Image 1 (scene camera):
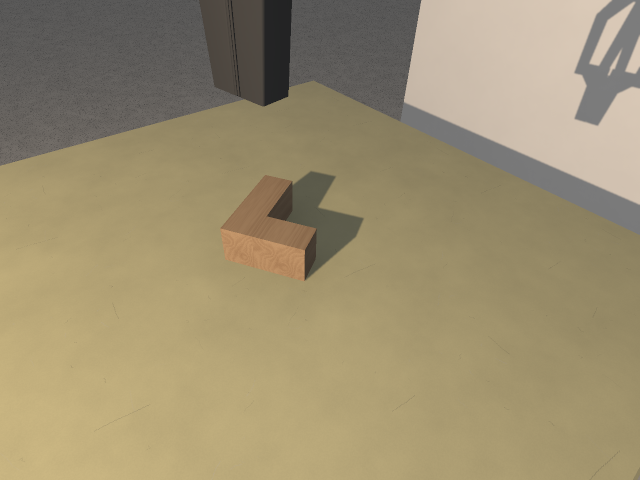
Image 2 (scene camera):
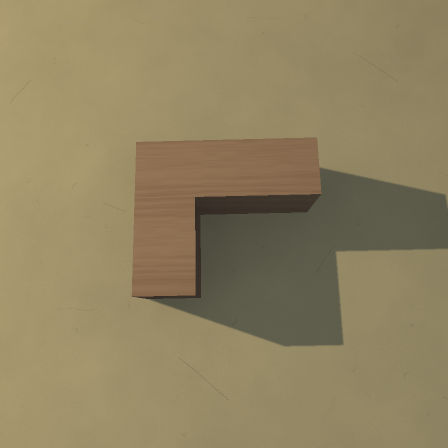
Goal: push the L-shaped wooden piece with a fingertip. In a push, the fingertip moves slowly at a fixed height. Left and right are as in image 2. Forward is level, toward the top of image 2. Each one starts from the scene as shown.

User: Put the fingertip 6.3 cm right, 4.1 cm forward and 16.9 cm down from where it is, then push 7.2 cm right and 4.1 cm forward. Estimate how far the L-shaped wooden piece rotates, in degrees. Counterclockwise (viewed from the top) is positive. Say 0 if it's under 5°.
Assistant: -21

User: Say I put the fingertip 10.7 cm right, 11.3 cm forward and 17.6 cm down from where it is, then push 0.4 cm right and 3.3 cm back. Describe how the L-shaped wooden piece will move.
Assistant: It slides, and turns counterclockwise by about 25° (seen from above).

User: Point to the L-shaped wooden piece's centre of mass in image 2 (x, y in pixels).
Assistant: (208, 203)

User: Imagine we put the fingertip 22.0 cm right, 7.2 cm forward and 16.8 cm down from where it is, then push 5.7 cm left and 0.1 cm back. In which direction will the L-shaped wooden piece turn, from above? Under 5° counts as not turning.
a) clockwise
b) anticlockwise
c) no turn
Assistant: c

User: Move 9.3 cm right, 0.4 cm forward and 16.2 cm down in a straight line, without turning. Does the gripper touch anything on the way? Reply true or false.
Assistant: false

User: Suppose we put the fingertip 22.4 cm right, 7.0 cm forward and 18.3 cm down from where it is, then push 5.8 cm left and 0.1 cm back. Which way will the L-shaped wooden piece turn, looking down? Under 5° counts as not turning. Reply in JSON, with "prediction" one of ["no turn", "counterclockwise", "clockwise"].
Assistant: {"prediction": "no turn"}
